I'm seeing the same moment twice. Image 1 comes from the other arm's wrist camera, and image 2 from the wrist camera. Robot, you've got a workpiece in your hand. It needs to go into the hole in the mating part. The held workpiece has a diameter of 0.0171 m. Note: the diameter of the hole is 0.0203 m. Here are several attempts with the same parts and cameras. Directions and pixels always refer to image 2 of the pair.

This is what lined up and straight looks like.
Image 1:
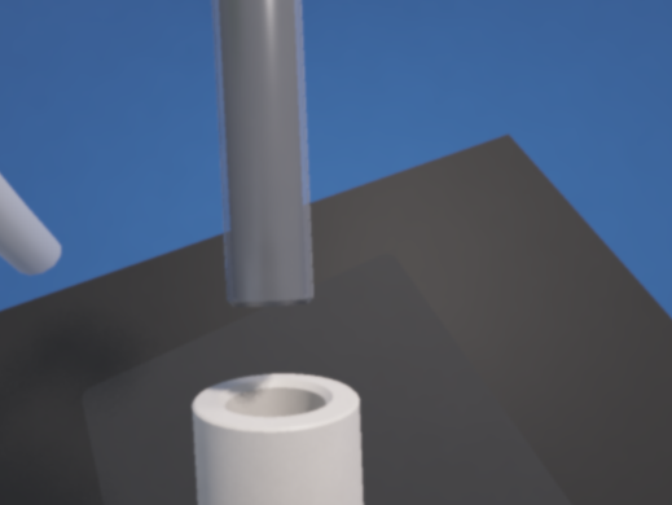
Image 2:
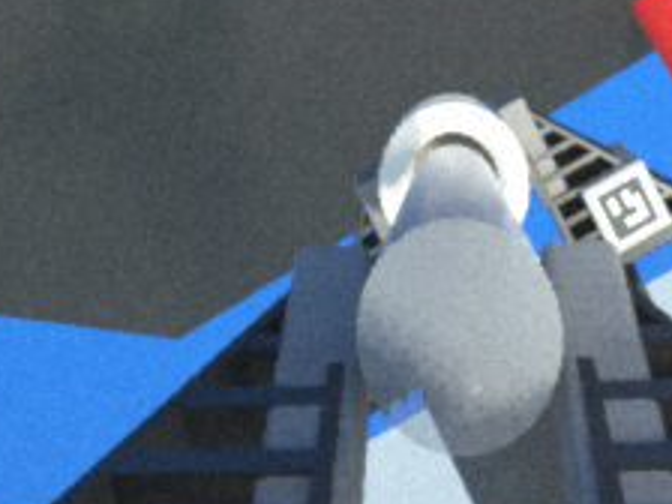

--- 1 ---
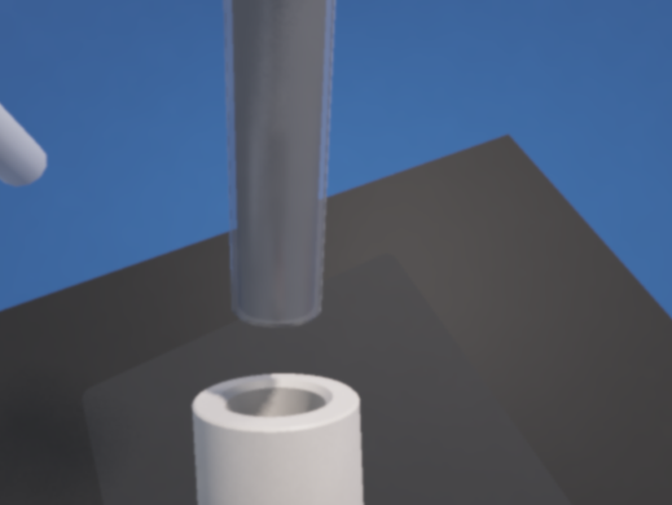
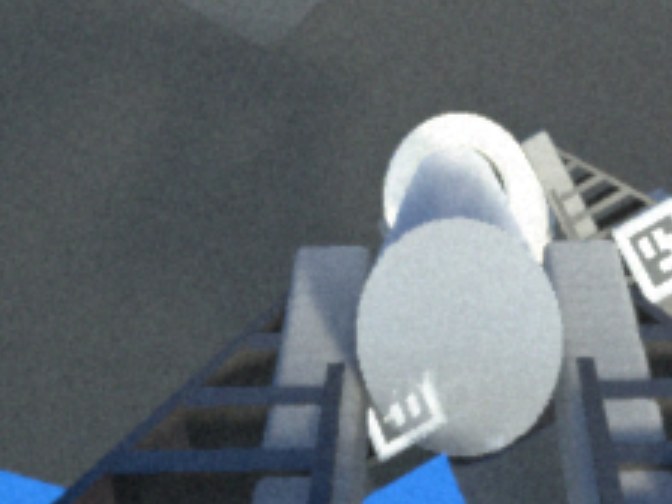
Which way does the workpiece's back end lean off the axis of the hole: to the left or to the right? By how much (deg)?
right, 8.6°

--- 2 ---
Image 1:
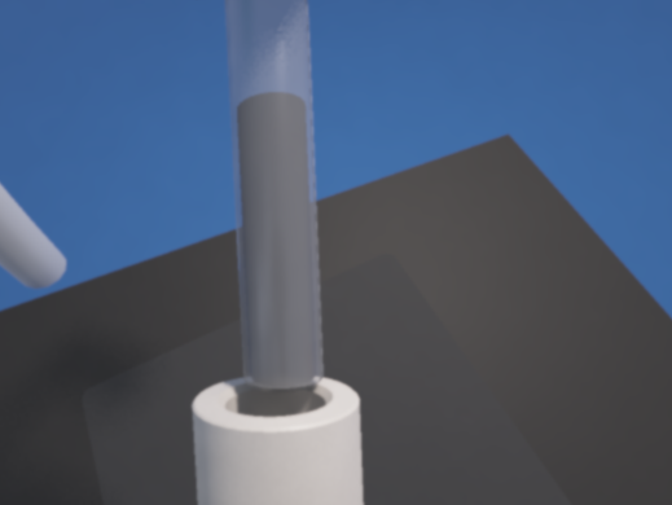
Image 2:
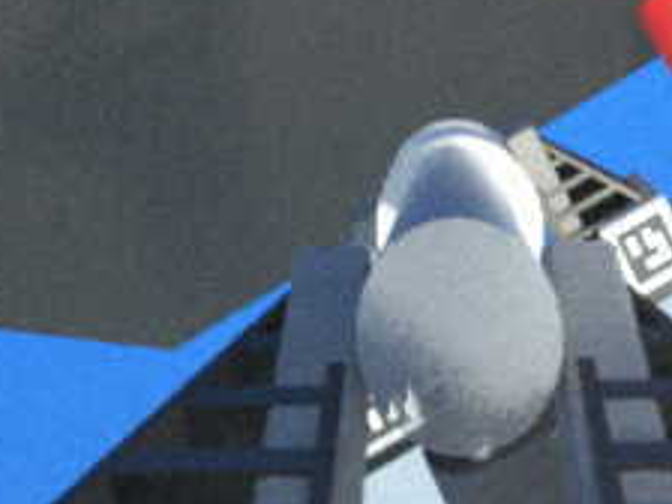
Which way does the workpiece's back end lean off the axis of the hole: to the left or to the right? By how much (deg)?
0.0°
